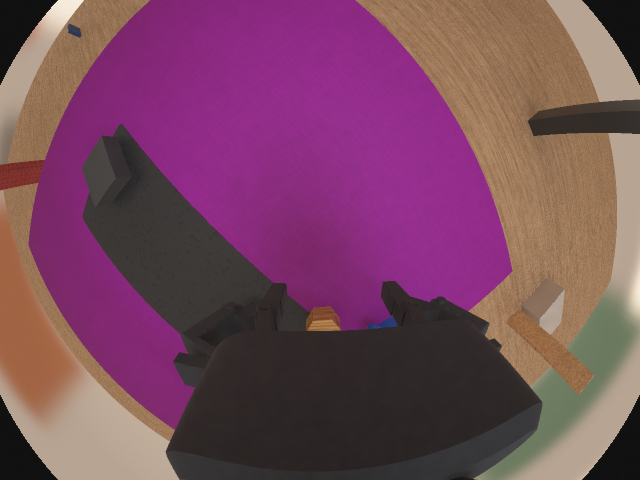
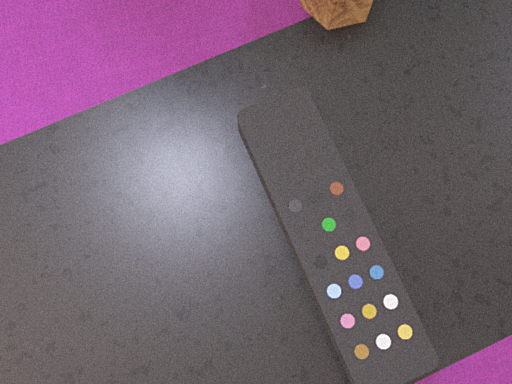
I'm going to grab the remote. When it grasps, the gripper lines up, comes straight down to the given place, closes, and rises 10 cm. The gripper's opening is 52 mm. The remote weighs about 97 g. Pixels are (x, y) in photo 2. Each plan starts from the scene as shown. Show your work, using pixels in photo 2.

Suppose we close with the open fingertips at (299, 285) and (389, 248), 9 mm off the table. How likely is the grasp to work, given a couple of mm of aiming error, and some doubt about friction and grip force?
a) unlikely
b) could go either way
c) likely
Way in: clear.
The fingers overlap it by 8 mm from their tips.
Width at the pads: 42 mm
Once gripped, the pads press on it head-on.
Weight: about 97 g
Center of mass: (329, 234), 19 mm horizontally from the middle of where it's gripped
The pads can hold that.
Answer: c

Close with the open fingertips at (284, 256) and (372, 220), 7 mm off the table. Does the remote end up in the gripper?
Way in: clear.
The fingers overlap it by 11 mm from their tips.
Width at the pads: 42 mm
Once gripped, the pads press on it head-on.
Weight: about 97 g
Center of mass: (329, 234), 1 mm horizontally from the middle of where it's gripped
The pads can hold that.
Answer: Yes.

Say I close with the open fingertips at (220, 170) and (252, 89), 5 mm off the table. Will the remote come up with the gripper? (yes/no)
Way in: clear.
The fingers overlap it by 12 mm from their tips.
They meet a corner or a slope.
That's too steep for friction to hold.
Answer: no

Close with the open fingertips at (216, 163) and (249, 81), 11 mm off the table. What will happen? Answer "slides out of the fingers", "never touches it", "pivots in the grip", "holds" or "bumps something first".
Way in: clear.
The fingers overlap it by 7 mm from their tips.
They meet a corner or a slope.
That's too steep for friction to hold.
Answer: slides out of the fingers

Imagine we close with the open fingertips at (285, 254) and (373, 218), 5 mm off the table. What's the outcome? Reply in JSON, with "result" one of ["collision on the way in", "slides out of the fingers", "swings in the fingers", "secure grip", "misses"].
Way in: clear.
The fingers overlap it by 12 mm from their tips.
Width at the pads: 42 mm
Once gripped, the pads press on it head-on.
Weight: about 97 g
Center of mass: (329, 234), 0 mm horizontally from the middle of where it's gripped
The pads can hold that.
Answer: {"result": "secure grip"}

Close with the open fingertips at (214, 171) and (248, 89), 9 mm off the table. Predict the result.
Way in: clear.
The fingers overlap it by 8 mm from their tips.
They meet a corner or a slope.
That's too steep for friction to hold.
Answer: It slips out as the fingers close.
